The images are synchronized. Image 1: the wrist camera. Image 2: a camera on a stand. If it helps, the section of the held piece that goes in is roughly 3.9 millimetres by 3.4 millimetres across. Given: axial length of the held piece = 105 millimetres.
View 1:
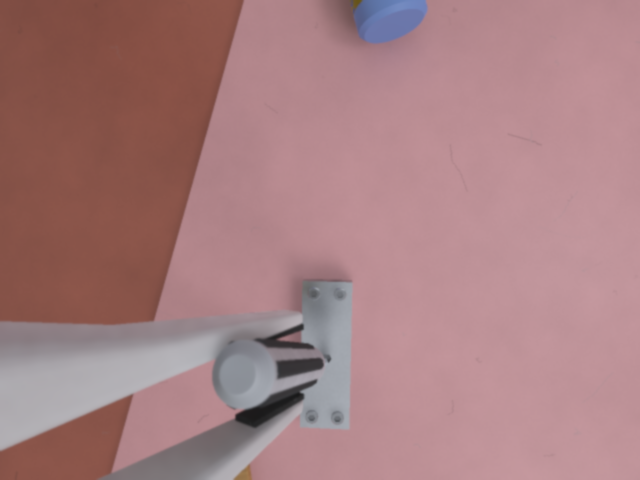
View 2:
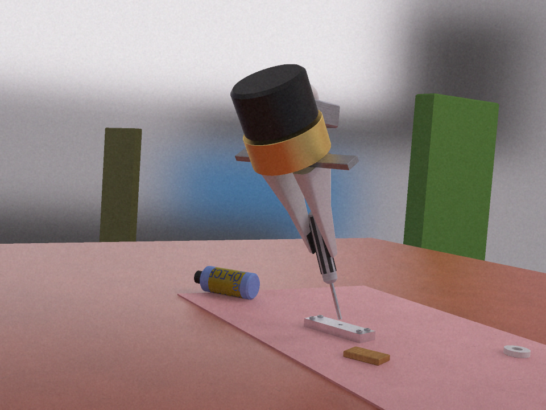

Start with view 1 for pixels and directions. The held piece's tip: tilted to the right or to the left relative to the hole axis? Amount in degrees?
right, 9°

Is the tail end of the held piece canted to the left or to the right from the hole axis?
left

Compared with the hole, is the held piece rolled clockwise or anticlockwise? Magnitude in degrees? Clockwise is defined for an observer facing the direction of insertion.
Unclear from this view: somewhere between 20° clockwise and 8° anticlockwise. A closer look or another angle would help.

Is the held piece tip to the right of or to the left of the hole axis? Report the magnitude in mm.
left, 1.0 mm

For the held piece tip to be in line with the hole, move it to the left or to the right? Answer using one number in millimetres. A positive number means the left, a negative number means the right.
-1.0

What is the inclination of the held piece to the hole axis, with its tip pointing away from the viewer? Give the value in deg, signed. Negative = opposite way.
+16

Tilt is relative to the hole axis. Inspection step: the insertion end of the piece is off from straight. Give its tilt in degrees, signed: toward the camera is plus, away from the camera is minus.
-16°
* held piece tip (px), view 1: [323, 362]
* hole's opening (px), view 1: [326, 358]
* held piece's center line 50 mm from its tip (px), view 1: [298, 365]
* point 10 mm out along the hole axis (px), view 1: [325, 366]
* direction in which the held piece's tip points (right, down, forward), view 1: [0.18, 0.26, 0.95]
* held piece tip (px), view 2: [340, 319]
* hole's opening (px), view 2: [340, 324]
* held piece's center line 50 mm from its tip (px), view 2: [327, 267]
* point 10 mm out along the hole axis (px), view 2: [341, 314]
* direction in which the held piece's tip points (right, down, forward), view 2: [0.23, 0.97, -0.04]
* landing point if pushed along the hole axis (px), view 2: [339, 324]
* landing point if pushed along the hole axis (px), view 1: [324, 358]

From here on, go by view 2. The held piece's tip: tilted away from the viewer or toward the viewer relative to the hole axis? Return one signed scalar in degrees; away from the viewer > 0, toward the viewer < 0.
-5

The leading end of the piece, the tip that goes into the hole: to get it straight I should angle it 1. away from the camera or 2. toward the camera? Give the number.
1
